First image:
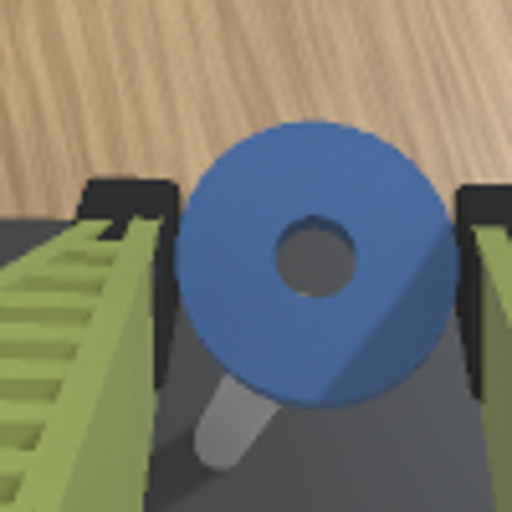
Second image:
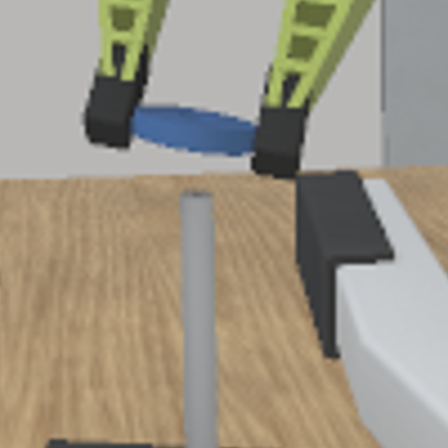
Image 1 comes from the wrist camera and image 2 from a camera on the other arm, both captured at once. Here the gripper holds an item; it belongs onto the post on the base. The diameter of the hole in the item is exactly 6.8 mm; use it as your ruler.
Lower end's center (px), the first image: (315, 268)
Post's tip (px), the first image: (294, 323)
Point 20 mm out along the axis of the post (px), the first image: (332, 265)
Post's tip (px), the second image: (196, 192)
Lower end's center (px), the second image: (192, 141)
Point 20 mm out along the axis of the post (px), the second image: (194, 87)
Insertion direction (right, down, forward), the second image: [0.02, 1.00, 0.03]
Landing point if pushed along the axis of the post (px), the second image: (193, 195)
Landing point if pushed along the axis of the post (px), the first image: (297, 298)

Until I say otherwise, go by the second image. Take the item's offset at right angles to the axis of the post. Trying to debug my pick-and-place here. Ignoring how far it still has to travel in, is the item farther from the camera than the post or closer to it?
Closer

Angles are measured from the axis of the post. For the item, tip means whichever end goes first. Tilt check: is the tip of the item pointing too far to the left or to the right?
left

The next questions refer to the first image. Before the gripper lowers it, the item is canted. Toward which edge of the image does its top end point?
Left

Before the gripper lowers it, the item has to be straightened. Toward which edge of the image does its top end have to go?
Right
